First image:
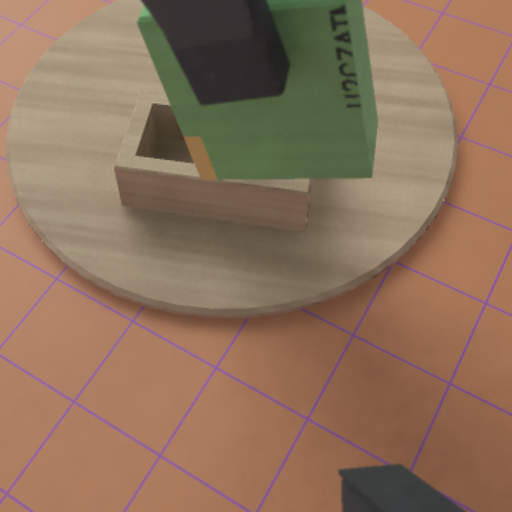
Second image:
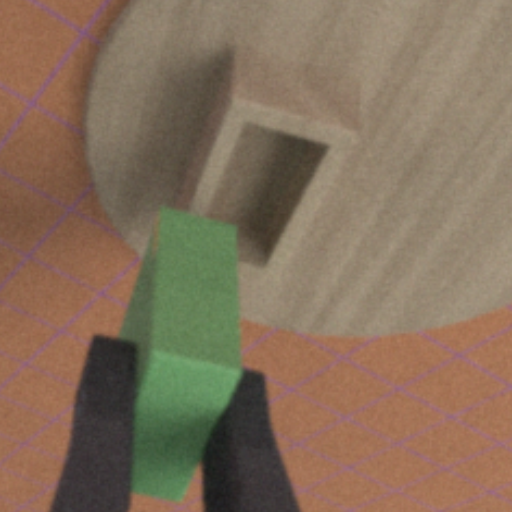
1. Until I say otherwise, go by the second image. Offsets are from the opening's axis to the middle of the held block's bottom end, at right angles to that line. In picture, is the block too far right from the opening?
No
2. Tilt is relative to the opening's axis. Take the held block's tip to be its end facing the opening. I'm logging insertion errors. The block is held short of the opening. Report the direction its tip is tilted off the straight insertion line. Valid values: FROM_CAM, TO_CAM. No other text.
FROM_CAM
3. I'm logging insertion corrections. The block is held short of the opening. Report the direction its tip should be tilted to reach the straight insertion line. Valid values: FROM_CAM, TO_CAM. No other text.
TO_CAM
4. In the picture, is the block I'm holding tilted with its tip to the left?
Yes
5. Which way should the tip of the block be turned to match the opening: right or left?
Right
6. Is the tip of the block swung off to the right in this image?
No.
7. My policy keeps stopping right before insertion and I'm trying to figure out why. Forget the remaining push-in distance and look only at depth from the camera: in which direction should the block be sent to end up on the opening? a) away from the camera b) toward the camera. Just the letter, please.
b
